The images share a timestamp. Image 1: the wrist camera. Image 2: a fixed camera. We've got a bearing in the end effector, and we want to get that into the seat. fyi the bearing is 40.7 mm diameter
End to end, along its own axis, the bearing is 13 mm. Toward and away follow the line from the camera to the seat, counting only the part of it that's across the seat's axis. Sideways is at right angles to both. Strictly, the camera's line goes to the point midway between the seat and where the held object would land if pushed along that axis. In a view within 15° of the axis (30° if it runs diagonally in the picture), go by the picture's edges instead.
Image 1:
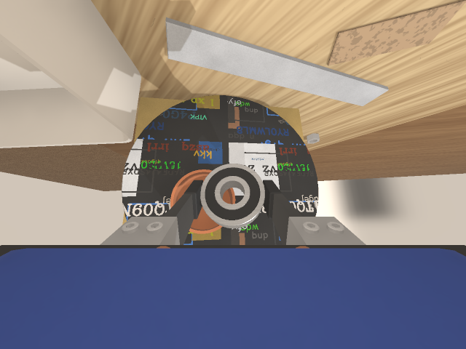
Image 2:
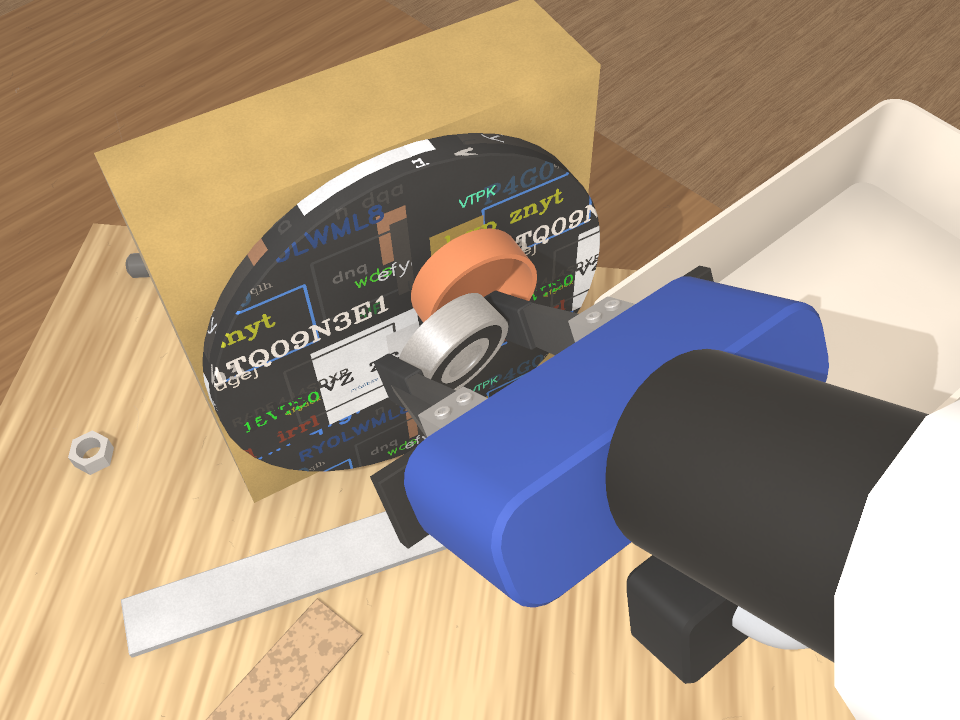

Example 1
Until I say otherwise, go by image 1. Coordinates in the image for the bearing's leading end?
[233, 198]
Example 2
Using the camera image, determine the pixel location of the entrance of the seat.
[203, 200]
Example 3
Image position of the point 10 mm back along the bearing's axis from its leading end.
[232, 193]
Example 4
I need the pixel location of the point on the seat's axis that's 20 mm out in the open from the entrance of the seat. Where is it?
[203, 196]
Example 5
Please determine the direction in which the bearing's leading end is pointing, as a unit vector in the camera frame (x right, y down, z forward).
[0.07, 0.41, 0.91]
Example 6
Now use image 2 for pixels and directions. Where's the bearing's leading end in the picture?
[441, 335]
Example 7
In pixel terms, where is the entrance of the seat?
[484, 302]
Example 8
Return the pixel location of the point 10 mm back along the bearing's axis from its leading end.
[459, 354]
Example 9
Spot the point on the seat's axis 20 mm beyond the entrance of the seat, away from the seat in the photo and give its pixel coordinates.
[512, 339]
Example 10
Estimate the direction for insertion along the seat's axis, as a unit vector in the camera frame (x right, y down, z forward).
[-0.49, -0.70, 0.53]
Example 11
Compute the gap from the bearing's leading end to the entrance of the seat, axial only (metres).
0.0053 m
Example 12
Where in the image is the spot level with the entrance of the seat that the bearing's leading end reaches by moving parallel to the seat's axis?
[434, 325]
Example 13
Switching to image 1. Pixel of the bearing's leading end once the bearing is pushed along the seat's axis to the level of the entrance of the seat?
[232, 199]
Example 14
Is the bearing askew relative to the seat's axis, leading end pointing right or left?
right
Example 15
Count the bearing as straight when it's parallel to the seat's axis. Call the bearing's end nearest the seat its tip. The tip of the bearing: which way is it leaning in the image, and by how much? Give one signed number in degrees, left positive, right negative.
-12°
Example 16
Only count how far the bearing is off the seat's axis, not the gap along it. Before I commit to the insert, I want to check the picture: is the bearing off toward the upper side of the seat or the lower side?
It's off toward the upper side in the picture.
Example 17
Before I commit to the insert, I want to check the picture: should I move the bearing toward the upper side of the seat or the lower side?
Move it toward the lower side in the picture.
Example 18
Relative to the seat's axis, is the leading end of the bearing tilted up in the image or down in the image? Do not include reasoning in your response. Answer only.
down
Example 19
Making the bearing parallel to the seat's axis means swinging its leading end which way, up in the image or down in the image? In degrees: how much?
up, 9°
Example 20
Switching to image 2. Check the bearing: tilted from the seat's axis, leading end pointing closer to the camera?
yes
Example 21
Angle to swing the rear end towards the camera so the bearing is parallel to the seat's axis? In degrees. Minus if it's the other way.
13
